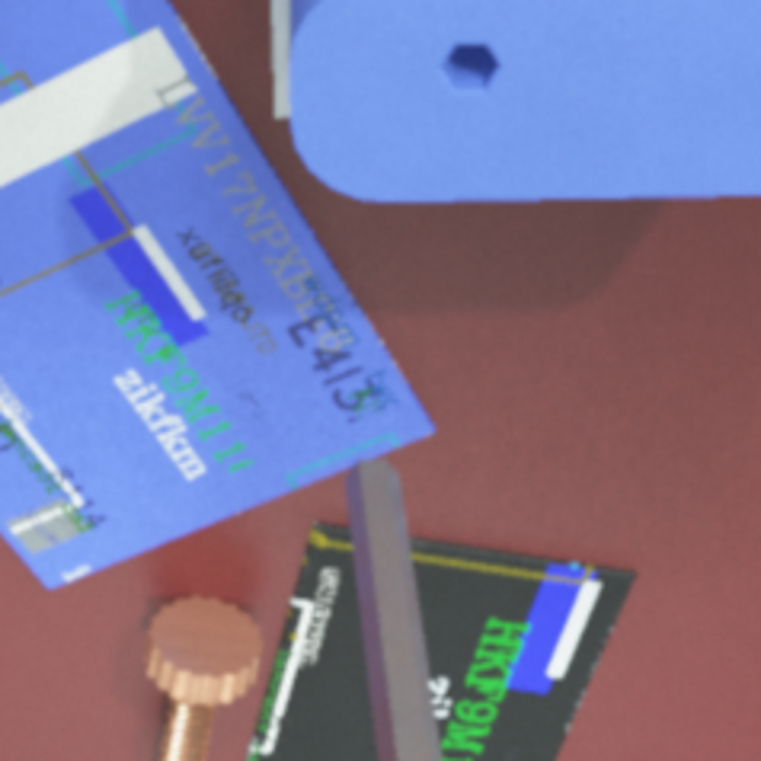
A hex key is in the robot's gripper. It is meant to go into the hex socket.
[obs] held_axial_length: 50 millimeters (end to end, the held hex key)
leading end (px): (371, 475)
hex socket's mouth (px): (470, 68)
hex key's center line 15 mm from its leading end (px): (392, 627)
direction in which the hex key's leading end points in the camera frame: [-0.07, -0.70, 0.71]
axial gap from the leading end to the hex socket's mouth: 43 mm
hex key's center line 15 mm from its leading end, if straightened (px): (377, 628)
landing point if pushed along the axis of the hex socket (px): (357, 137)
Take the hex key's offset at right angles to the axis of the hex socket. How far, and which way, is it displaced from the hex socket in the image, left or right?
10 mm left
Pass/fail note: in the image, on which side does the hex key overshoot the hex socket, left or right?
Left
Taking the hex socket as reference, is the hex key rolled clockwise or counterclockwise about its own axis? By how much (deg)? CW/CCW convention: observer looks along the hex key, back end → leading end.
1 degree clockwise
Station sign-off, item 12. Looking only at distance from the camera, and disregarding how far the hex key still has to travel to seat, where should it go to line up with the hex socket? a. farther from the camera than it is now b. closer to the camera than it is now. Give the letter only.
b
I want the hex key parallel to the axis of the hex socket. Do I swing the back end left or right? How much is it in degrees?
3 degrees left
